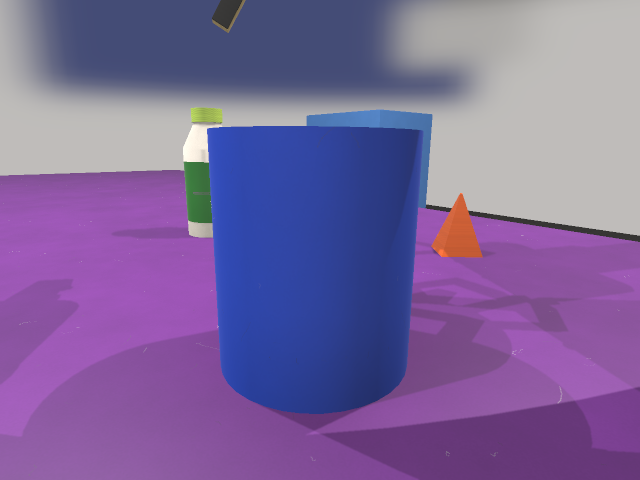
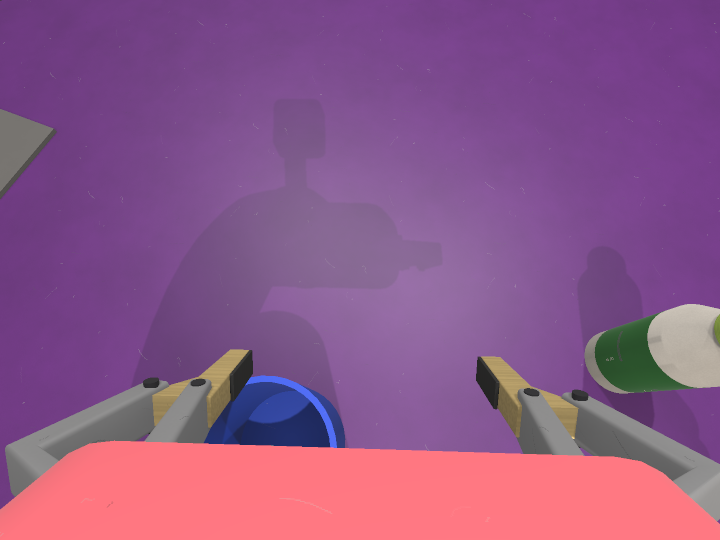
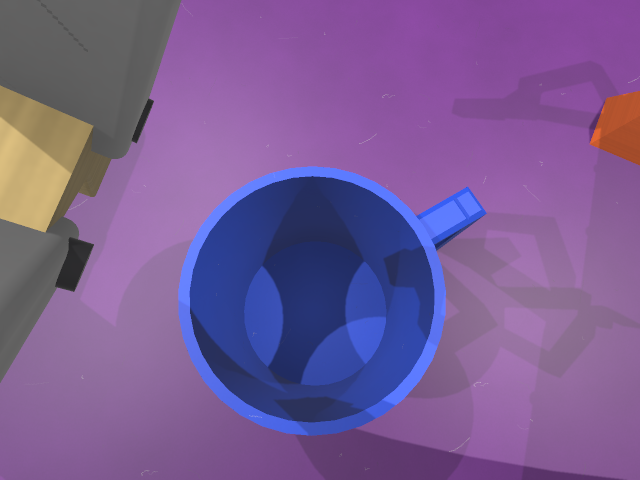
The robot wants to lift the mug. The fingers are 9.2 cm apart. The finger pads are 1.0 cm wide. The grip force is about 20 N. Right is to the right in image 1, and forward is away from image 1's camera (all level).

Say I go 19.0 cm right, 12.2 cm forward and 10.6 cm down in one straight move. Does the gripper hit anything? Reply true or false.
false
